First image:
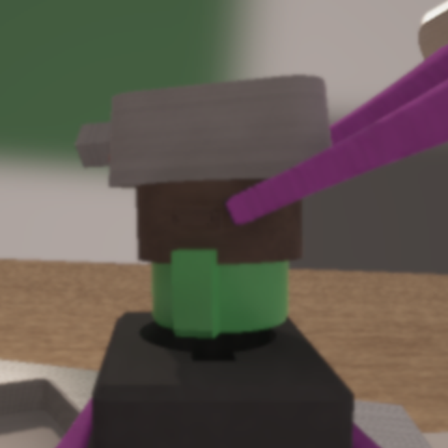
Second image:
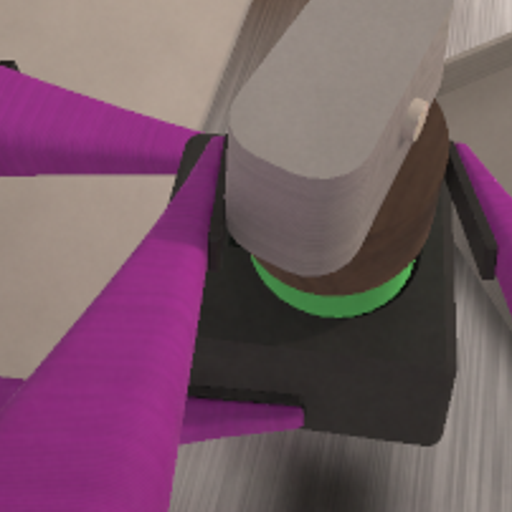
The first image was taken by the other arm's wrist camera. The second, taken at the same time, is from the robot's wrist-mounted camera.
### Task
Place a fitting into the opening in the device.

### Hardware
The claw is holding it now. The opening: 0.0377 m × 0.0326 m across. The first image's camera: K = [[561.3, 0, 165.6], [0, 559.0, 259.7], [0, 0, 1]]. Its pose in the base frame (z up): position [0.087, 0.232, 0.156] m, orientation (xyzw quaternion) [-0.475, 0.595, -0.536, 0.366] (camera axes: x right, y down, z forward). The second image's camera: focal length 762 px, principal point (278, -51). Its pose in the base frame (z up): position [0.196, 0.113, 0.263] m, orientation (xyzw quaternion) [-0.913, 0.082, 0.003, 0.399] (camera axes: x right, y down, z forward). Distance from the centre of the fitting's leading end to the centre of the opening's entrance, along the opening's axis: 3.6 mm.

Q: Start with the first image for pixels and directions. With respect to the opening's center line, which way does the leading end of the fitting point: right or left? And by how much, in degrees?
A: right, 1.8°
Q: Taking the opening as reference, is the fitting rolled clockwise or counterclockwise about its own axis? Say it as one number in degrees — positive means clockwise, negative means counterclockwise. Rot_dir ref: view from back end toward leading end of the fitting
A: +20.2
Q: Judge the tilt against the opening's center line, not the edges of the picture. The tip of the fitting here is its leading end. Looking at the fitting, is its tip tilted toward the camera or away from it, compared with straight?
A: toward
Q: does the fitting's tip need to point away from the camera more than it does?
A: yes
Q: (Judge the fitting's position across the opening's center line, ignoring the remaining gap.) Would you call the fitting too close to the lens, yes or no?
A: Yes
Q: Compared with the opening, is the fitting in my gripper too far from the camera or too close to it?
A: It's too close to the camera.
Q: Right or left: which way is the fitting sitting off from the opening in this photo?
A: right
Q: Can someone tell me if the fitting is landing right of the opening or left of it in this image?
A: It's landing right of it.
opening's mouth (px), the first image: (206, 331)
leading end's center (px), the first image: (219, 318)
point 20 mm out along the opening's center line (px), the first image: (207, 249)
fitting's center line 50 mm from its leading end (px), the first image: (215, 103)
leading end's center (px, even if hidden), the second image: (331, 239)
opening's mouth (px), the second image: (338, 236)
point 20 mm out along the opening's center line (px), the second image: (338, 176)
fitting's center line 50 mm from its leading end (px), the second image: (350, 57)
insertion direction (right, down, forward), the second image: [0.05, 0.78, 0.63]
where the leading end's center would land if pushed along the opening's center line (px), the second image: (331, 249)
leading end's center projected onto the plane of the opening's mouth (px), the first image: (219, 333)
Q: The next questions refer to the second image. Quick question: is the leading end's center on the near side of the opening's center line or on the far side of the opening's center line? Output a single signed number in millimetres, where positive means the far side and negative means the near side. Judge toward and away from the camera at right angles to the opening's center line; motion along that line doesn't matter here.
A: -2.8
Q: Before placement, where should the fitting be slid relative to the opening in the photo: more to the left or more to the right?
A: It should be slid more to the right.
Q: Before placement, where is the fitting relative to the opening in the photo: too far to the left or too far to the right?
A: It's too far to the left.
